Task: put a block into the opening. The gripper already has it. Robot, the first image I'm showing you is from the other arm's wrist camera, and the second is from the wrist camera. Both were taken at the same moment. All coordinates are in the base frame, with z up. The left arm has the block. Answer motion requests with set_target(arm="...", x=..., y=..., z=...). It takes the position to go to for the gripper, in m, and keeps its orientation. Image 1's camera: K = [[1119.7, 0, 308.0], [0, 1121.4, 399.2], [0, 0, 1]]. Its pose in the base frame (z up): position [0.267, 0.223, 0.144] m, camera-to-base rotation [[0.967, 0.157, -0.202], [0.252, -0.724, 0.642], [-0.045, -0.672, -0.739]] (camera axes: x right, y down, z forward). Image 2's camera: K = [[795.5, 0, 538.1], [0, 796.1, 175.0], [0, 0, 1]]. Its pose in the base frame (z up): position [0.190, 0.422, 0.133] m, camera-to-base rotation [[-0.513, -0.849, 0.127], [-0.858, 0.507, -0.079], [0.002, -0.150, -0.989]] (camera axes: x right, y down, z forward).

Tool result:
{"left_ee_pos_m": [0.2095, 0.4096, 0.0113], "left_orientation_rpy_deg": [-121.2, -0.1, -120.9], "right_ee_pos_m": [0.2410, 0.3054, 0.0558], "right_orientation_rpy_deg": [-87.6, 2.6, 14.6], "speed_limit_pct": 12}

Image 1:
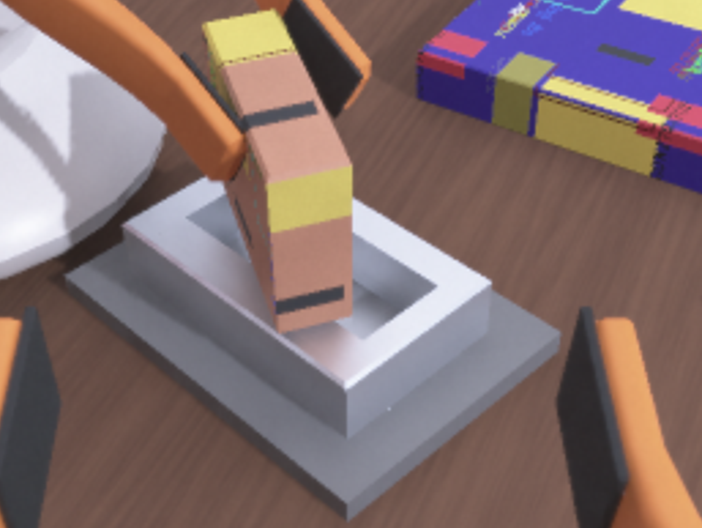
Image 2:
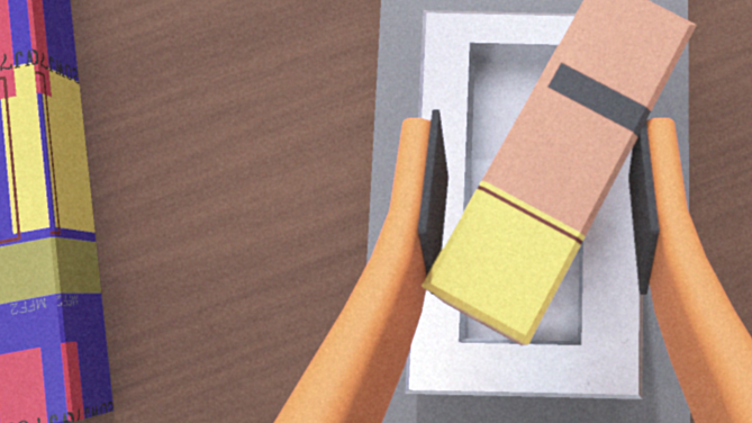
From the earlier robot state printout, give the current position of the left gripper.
[0.2095, 0.4096, 0.0113]
